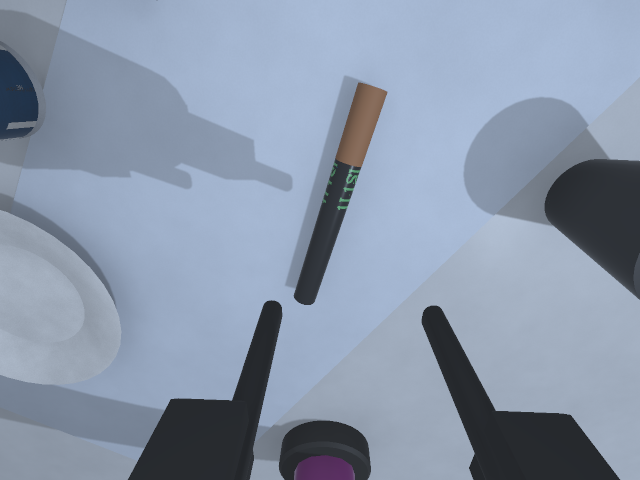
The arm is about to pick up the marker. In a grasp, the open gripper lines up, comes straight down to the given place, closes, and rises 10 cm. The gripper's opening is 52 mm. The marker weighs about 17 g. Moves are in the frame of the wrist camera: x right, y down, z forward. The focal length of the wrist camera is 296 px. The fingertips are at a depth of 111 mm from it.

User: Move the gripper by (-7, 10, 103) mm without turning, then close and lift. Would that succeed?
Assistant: Yes.

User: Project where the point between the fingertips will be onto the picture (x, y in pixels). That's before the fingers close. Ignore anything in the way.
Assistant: (326, 290)
